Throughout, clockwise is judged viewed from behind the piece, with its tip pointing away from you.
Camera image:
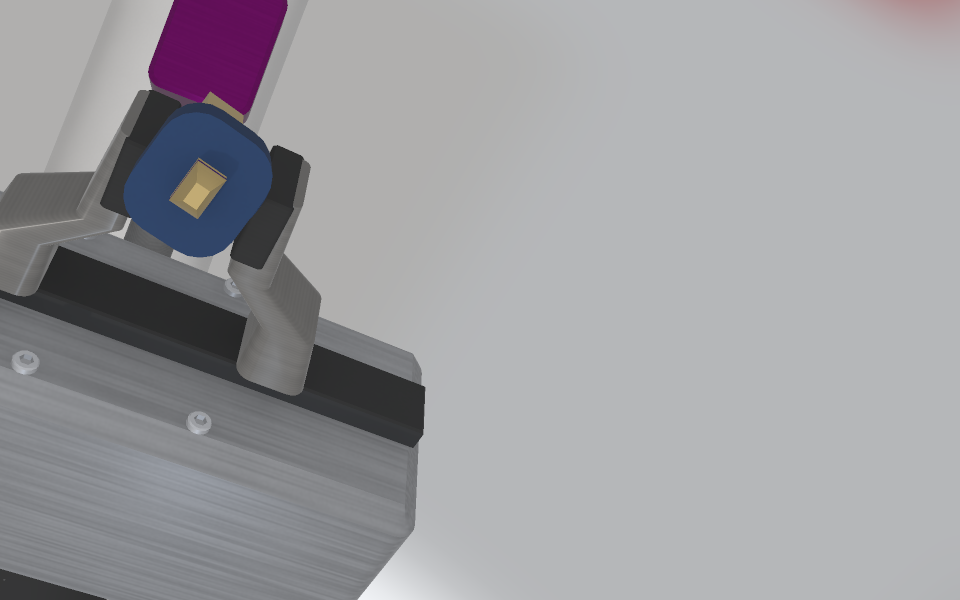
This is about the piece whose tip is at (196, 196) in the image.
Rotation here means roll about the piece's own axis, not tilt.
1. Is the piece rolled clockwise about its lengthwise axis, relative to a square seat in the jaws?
no
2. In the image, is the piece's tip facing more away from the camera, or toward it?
toward
